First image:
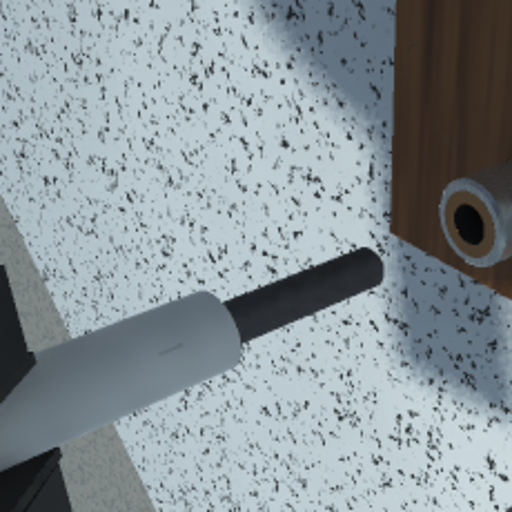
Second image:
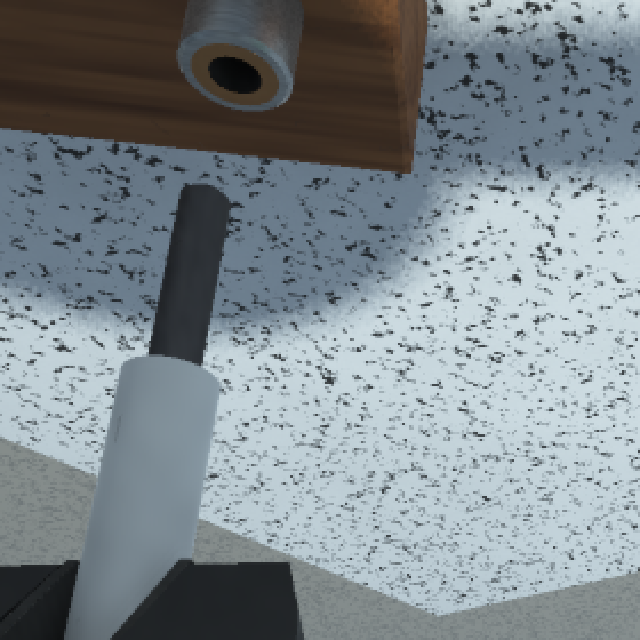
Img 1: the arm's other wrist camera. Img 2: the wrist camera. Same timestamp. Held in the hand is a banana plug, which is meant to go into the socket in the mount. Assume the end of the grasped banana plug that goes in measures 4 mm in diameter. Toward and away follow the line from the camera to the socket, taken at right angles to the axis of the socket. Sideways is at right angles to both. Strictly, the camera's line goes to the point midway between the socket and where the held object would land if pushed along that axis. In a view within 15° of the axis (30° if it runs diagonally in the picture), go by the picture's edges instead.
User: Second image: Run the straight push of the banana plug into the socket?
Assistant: Yes. It's lined up and straight, so slide it straight in.

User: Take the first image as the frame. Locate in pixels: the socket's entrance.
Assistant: (469, 224)

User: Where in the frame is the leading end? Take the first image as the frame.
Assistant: (374, 264)

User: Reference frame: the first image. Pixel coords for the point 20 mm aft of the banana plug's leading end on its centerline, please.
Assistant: (195, 338)

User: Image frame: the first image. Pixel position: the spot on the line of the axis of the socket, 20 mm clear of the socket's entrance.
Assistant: (318, 286)

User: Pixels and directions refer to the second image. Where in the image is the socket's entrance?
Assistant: (235, 75)

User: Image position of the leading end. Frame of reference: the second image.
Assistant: (206, 194)

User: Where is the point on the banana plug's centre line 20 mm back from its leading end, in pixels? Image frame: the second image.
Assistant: (167, 402)

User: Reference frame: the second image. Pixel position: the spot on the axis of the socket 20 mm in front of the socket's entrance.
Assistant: (200, 261)

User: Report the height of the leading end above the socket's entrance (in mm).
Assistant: 14

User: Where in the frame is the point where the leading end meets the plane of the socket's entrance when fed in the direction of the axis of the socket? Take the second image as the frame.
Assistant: (230, 69)

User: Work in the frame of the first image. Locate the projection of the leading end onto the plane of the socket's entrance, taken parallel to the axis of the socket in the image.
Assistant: (473, 224)
